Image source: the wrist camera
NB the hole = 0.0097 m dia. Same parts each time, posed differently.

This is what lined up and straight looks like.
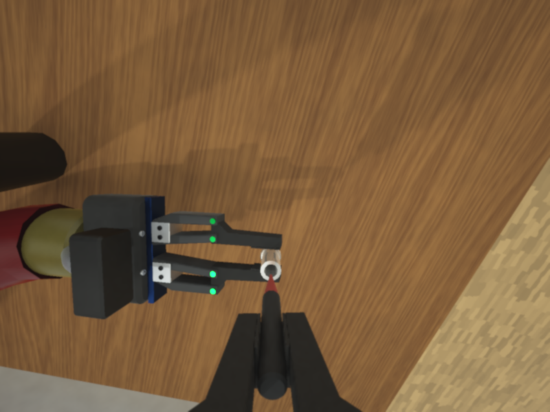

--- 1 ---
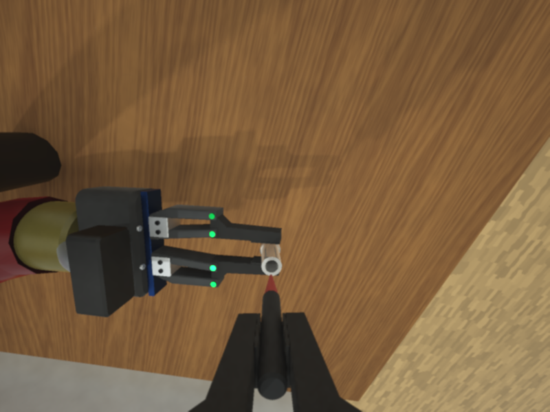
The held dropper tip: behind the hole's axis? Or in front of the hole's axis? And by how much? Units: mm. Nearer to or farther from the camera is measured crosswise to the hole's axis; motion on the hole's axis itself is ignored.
behind, 1.3 mm

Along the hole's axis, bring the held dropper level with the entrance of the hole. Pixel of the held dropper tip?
(270, 268)

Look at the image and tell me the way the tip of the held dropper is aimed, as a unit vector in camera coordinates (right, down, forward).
[-0.01, -0.10, 0.99]

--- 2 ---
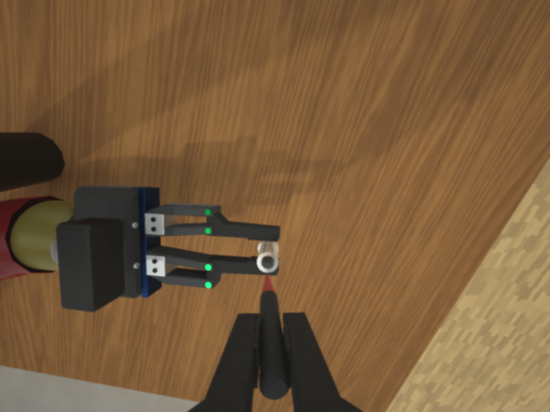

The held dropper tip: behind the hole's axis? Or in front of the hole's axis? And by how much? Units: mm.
behind, 8.3 mm

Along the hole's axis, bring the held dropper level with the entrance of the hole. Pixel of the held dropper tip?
(267, 274)

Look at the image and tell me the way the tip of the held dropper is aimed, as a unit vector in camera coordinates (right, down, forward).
[-0.04, -0.10, 0.99]

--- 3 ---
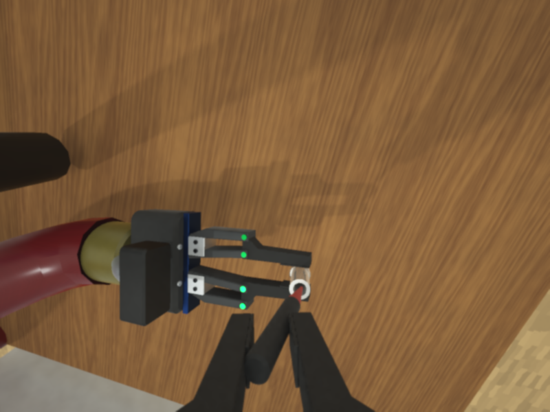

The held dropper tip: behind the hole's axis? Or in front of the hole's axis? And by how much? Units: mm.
in front, 5.1 mm

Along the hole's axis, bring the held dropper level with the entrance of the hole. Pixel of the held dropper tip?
(301, 282)

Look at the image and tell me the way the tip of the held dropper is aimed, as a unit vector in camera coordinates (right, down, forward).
[0.30, 0.04, 0.95]

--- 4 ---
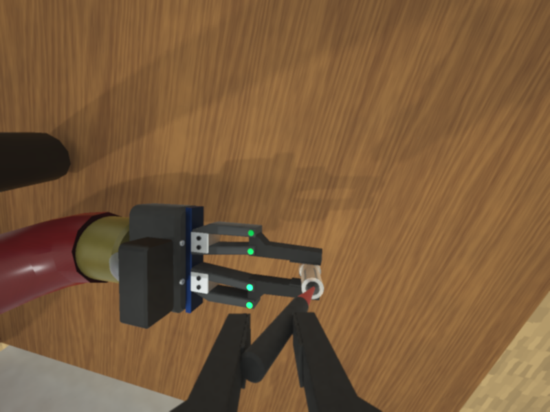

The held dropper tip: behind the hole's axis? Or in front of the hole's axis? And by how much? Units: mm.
in front, 1.3 mm

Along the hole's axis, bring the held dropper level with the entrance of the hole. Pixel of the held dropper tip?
(313, 286)

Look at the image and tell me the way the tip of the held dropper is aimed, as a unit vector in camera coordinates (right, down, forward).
[0.41, 0.03, 0.91]

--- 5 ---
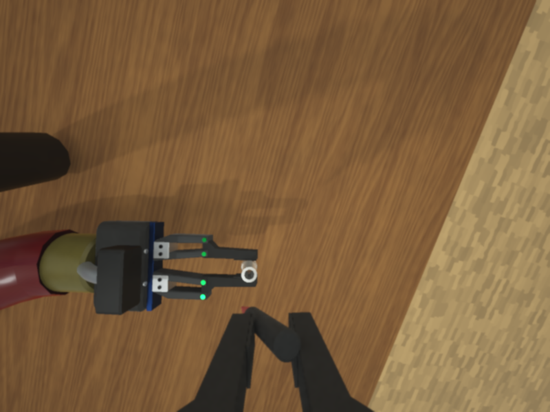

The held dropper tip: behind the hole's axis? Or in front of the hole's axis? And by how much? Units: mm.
behind, 3.2 mm

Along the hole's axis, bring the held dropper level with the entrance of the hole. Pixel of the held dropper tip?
(244, 278)

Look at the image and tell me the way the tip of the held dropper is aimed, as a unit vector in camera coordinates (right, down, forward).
[-0.29, 0.27, 0.92]

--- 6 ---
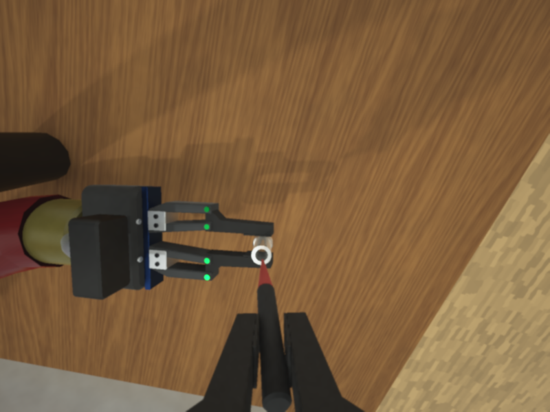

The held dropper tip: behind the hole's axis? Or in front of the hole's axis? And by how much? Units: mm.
in front, 2.5 mm

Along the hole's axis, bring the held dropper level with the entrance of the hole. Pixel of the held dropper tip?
(263, 252)

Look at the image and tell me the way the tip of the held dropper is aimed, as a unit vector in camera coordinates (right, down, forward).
[-0.09, -0.30, 0.95]
